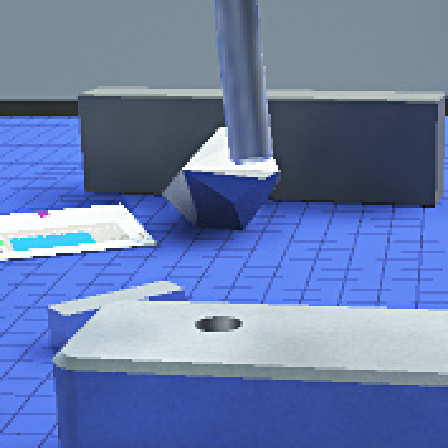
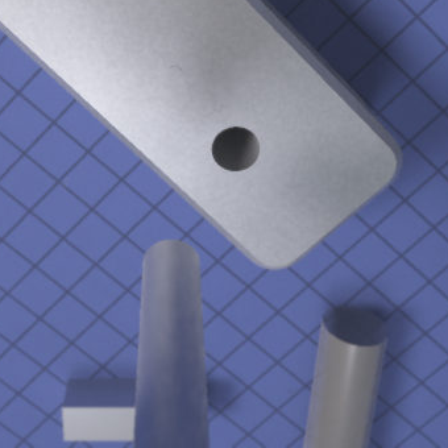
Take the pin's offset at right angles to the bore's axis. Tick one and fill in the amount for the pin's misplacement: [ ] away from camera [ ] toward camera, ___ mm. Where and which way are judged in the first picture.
Away from camera, 9.8 mm
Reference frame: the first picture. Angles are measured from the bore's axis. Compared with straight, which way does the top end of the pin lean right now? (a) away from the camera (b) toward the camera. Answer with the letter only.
a
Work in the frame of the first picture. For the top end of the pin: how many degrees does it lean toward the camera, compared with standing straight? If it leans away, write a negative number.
-7°
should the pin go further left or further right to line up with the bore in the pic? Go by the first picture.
further left
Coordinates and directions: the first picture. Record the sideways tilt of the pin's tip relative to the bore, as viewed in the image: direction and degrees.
Right, 5°
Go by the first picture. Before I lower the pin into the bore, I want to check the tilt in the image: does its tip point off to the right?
Yes
